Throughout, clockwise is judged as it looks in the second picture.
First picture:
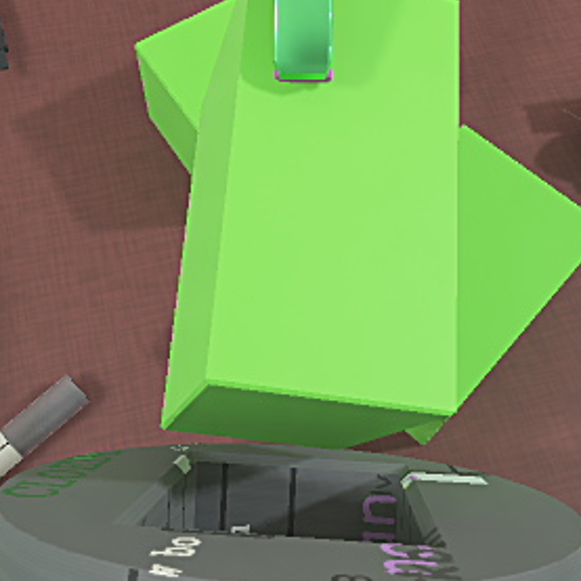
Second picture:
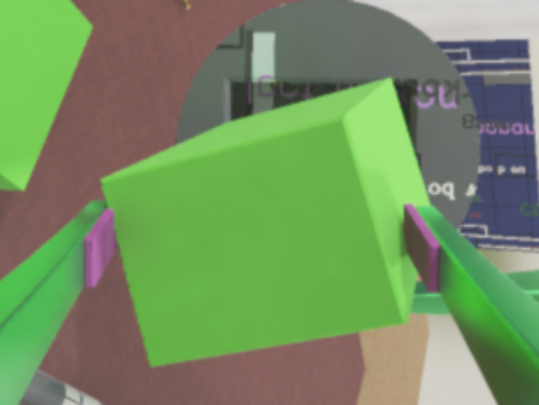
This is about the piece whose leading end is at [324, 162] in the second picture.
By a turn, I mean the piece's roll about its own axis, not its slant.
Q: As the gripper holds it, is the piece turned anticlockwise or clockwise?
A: anticlockwise

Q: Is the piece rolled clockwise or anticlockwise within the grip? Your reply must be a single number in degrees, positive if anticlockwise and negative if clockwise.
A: 18
